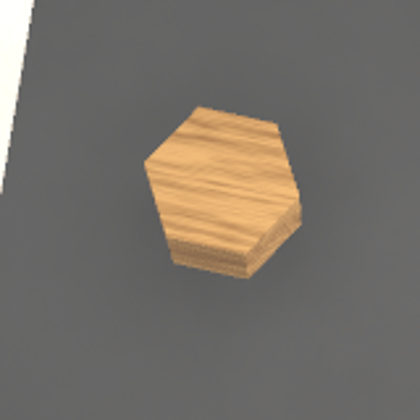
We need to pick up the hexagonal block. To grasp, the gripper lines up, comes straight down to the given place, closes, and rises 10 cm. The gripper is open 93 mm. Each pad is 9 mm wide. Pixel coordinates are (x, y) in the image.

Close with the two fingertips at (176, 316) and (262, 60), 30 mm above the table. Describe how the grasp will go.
It's held firmly, and lifts cleanly.
